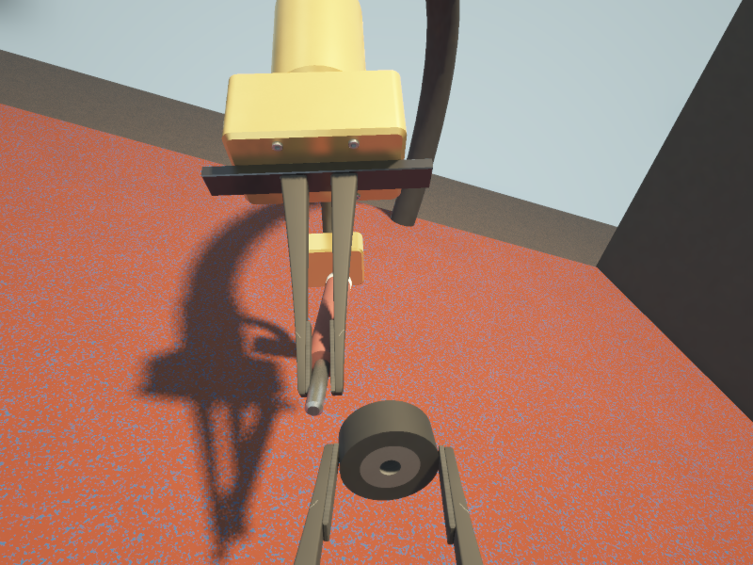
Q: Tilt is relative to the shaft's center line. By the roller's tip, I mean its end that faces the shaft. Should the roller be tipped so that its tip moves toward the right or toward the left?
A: Its tip should move toward the right.
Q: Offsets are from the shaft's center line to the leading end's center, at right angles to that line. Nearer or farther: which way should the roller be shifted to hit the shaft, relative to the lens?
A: Nearer
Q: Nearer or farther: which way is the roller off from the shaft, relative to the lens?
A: Farther
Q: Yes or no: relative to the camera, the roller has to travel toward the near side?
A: Yes
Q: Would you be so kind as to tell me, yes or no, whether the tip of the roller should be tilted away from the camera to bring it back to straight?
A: Yes
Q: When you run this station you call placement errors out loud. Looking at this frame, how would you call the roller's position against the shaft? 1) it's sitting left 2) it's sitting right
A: 2
